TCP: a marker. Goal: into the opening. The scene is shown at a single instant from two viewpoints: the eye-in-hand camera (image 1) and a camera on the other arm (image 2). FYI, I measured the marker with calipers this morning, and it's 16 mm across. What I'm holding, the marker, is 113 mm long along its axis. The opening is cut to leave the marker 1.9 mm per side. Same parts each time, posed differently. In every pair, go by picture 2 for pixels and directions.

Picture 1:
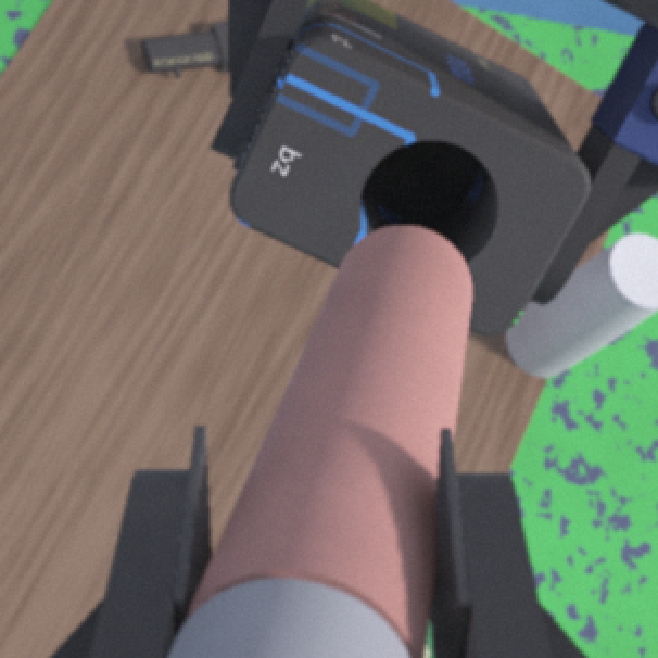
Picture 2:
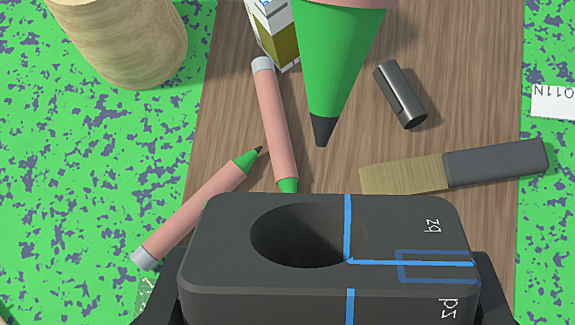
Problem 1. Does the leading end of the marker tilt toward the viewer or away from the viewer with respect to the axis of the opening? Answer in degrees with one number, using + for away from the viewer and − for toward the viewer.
-2.5
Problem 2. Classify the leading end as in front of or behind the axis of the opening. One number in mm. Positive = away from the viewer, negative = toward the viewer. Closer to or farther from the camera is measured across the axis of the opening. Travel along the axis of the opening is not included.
0.8
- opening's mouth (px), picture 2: [308, 232]
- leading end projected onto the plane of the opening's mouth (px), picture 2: [320, 229]

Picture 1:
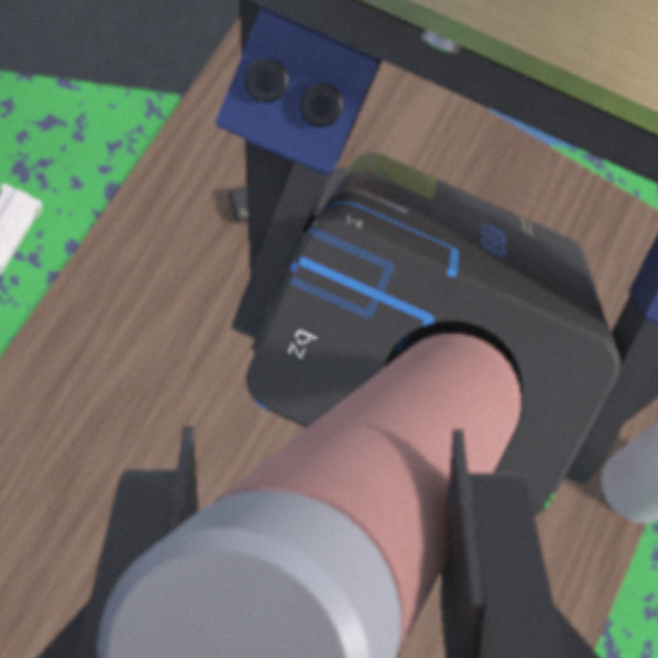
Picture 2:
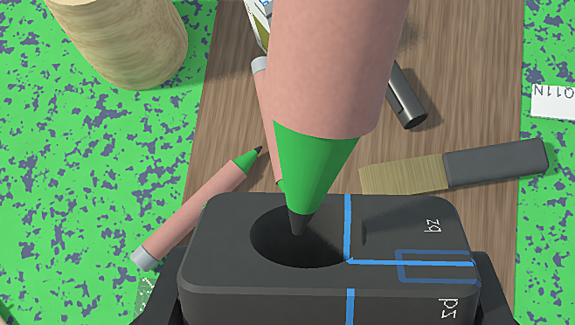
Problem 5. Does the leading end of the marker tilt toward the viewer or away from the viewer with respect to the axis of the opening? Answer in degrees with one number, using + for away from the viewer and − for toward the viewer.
5.4
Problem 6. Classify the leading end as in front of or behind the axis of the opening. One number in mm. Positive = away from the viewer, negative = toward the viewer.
-4.1
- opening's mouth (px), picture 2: [308, 232]
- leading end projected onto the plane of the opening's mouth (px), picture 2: [297, 246]

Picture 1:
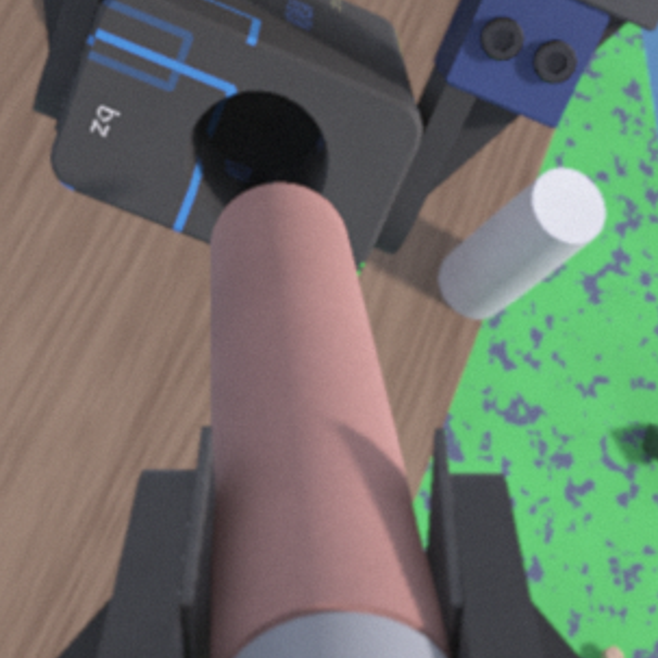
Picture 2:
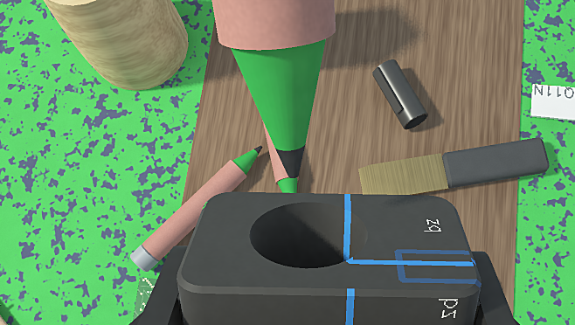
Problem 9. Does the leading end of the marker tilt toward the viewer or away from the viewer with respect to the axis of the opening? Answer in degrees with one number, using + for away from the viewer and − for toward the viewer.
-1.0
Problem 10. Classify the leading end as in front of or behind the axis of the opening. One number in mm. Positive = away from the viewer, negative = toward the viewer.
-0.4
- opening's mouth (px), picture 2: [308, 232]
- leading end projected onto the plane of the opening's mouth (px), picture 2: [294, 233]

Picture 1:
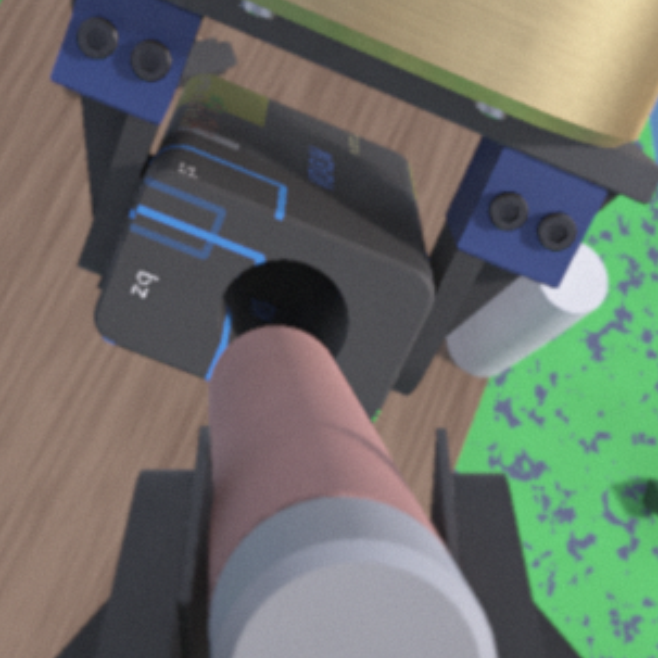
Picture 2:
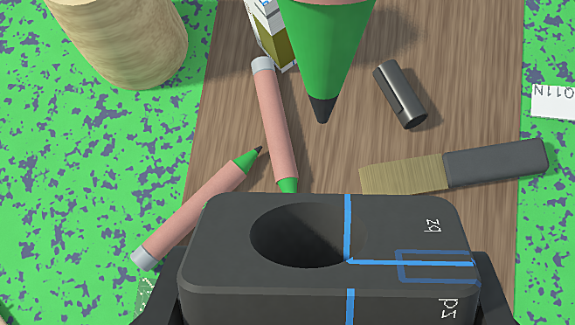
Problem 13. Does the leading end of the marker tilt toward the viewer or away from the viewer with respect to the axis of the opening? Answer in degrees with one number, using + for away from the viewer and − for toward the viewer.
15.5
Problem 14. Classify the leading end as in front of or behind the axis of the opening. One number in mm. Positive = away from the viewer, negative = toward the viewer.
-1.4
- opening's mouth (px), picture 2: [308, 232]
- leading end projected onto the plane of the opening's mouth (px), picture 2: [321, 237]

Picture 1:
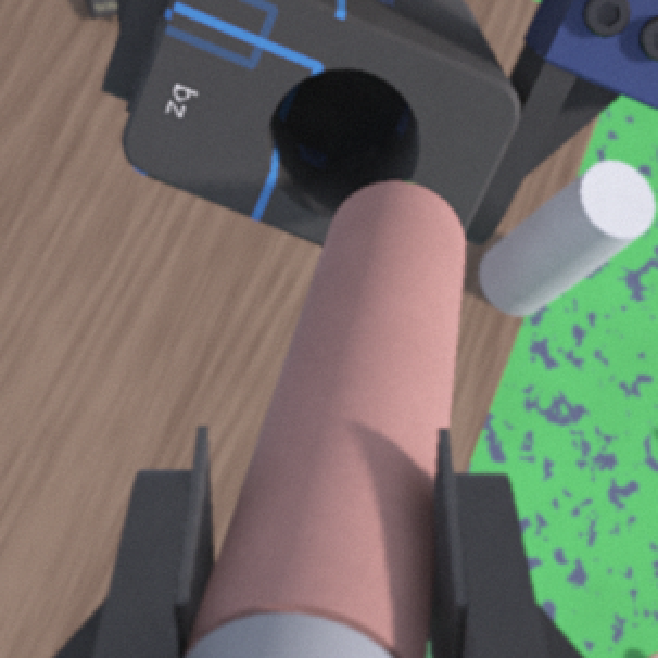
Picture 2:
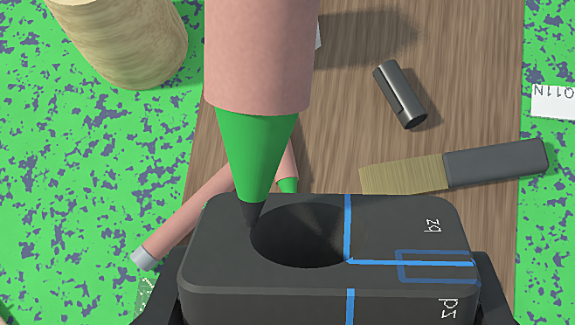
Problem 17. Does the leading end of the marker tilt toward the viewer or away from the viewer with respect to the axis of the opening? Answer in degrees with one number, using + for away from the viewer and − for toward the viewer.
-4.6
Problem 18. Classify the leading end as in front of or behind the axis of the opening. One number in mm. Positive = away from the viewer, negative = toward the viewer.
2.5
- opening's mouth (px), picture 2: [308, 232]
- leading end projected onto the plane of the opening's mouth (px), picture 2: [250, 226]

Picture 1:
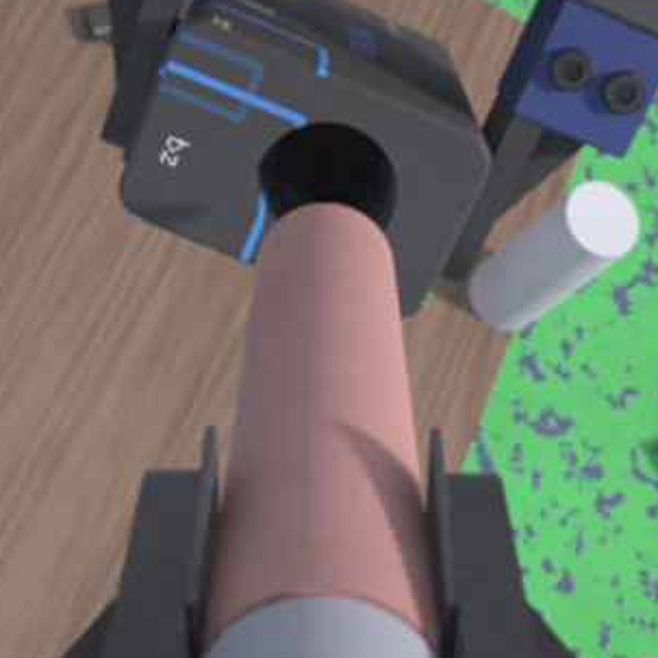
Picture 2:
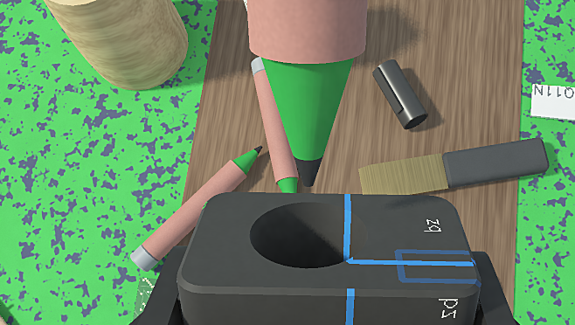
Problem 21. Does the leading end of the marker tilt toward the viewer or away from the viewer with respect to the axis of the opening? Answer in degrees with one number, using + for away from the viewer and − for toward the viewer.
0.0
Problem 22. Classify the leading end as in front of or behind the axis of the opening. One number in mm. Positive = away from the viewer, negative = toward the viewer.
0.0
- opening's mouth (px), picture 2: [308, 232]
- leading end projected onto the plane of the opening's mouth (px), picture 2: [308, 232]
